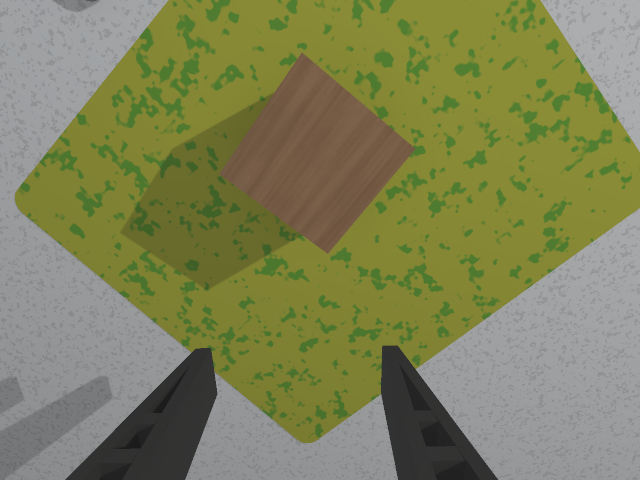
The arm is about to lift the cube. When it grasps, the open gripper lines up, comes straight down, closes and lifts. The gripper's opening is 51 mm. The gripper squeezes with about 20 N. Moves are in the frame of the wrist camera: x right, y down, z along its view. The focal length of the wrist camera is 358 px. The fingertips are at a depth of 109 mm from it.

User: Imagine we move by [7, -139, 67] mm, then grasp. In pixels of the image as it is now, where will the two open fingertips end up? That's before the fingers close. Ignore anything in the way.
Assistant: [268, 41] and [372, 37]

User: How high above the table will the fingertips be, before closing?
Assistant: 17 mm

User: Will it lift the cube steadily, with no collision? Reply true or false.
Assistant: false

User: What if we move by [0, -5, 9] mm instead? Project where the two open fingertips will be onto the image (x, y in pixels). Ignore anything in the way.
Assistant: [222, 345] and [376, 343]
